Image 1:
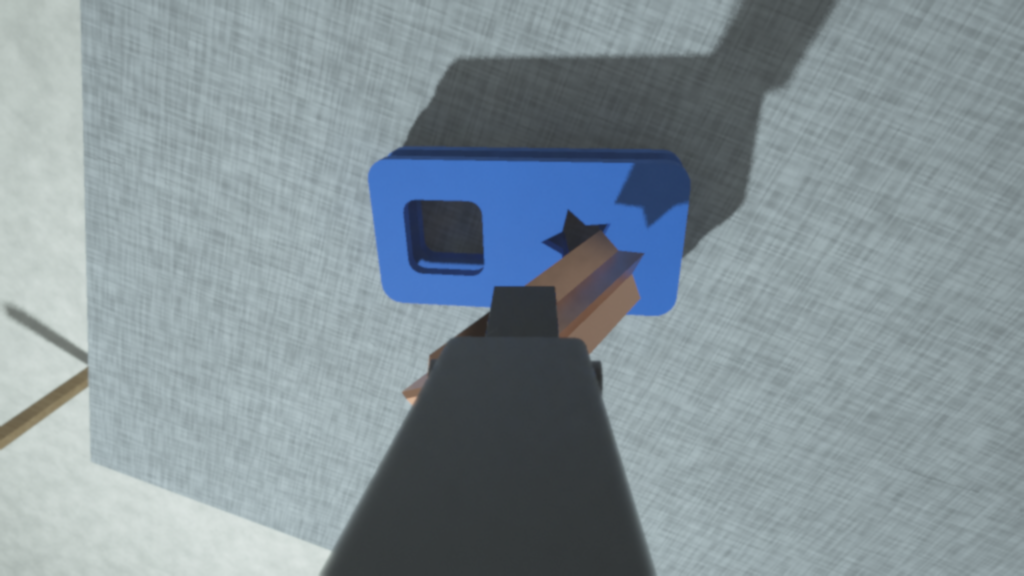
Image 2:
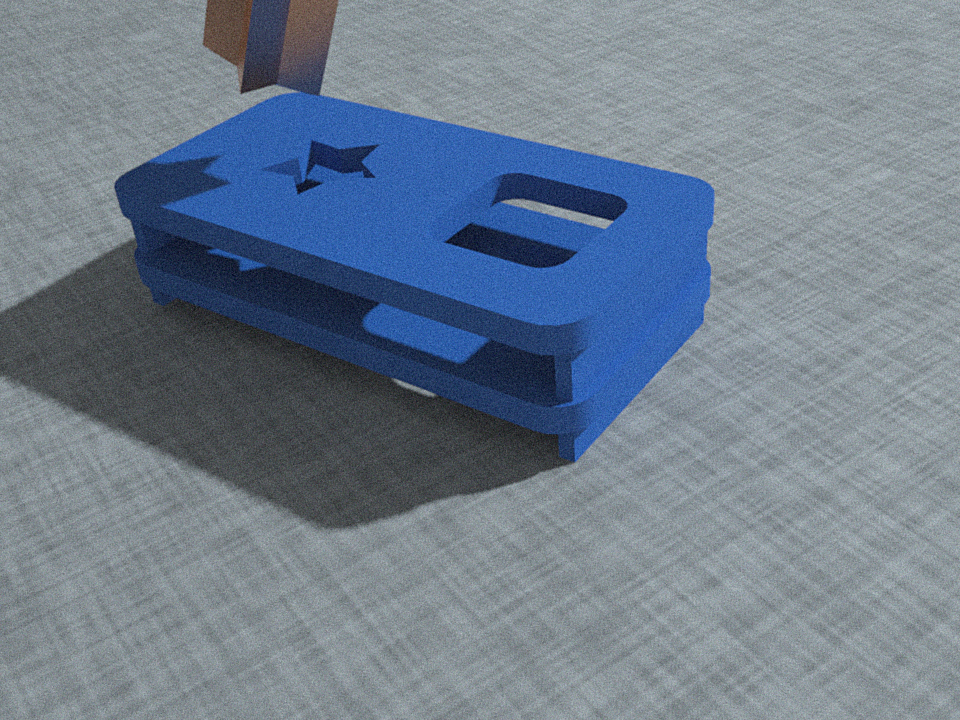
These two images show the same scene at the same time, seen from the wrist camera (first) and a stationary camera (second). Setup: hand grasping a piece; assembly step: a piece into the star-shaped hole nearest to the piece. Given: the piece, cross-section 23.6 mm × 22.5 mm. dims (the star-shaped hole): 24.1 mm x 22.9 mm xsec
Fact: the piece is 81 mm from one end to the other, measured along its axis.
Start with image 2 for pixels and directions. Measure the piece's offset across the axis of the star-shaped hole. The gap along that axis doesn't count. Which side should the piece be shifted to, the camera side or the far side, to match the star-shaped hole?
The camera side, 8.1 mm.
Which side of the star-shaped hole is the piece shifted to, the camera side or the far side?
The far side, 8.1 mm.
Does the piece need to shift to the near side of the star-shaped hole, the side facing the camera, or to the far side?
near
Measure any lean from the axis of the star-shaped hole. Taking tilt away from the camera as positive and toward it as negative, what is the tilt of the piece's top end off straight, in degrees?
-18°
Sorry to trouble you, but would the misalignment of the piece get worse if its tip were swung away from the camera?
Yes
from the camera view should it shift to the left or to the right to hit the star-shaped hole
to the right
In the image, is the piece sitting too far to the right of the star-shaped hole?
No
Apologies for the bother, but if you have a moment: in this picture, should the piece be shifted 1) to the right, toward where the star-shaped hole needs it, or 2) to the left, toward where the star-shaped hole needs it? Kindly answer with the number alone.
1
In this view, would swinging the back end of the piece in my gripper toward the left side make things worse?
No
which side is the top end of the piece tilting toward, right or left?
right
